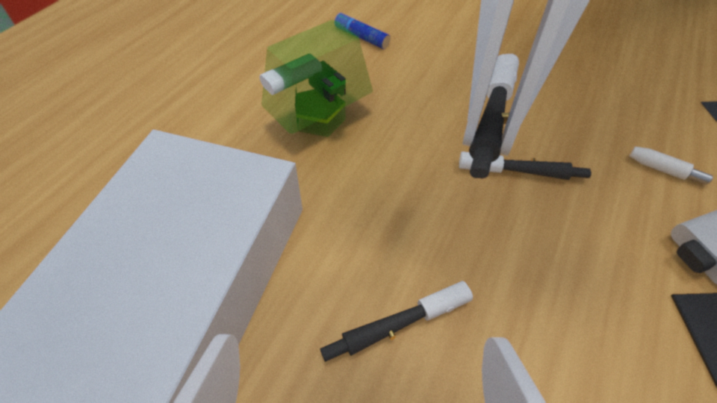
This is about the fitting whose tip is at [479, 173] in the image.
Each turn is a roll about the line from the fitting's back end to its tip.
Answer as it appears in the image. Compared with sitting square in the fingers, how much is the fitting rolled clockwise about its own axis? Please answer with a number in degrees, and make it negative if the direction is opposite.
-18
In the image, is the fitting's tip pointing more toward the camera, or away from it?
Toward
